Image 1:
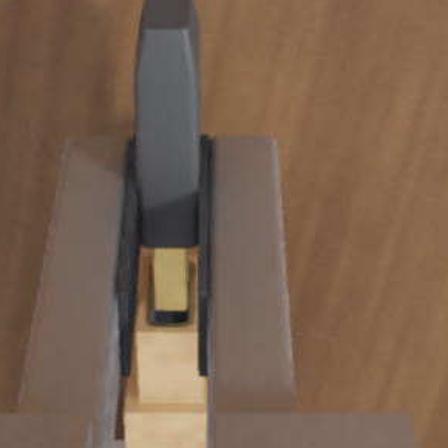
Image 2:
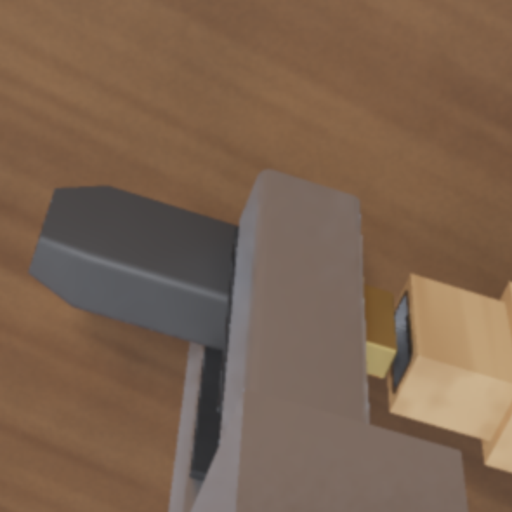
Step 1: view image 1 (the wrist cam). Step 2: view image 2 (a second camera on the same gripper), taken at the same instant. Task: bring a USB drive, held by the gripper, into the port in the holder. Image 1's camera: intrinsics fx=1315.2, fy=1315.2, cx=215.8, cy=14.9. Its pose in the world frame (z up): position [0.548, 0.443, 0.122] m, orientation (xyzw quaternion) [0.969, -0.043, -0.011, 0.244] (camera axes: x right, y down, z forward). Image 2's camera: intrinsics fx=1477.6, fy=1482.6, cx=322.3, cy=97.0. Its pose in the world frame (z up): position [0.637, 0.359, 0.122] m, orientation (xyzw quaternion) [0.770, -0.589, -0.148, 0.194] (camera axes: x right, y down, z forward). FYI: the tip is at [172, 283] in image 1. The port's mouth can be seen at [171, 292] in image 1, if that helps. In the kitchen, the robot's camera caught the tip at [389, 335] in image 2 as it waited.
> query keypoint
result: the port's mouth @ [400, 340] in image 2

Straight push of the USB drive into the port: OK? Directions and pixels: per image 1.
Yes. It's lined up and straight, so slide it straight in.
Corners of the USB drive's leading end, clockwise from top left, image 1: [157, 256], [188, 256], [187, 311], [154, 311]
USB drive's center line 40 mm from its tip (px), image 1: [167, 36]
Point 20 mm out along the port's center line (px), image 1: [169, 176]
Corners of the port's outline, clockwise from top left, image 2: [405, 293], [411, 357], [394, 390], [390, 325]
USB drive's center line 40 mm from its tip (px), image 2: [75, 239]
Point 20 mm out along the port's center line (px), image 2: [246, 294]
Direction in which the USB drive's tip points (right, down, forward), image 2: [0.94, 0.31, 0.16]
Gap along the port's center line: 1.5 mm
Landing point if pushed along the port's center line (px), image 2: [400, 338]
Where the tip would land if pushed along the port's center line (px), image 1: [172, 291]
